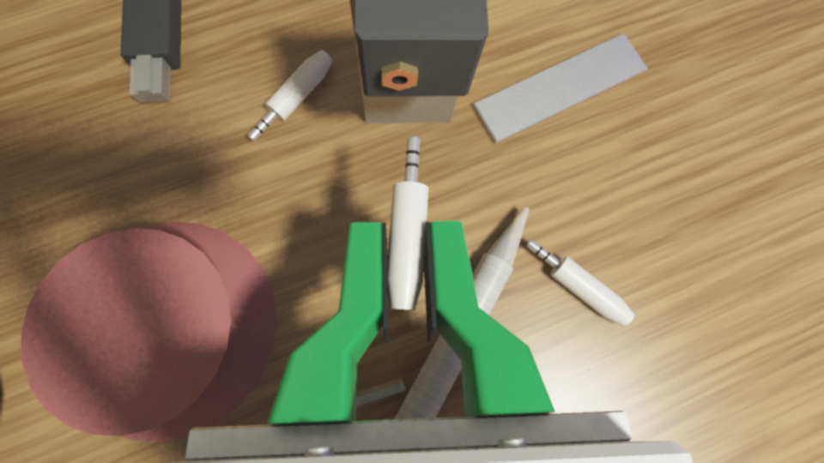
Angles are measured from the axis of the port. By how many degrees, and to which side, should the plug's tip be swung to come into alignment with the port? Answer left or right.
5 degrees, left
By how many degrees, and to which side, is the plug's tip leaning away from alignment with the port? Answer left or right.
5 degrees, right
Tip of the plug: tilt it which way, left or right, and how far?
5° to the left
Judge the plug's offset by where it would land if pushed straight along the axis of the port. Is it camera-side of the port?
No.
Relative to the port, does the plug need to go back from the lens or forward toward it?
Forward toward the lens, 9.2 mm.
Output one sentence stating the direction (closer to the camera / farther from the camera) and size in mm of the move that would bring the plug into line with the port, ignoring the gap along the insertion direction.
Move it 9.2 mm closer to the camera.
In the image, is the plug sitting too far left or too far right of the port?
Right
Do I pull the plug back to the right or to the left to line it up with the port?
left
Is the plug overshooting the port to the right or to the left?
right
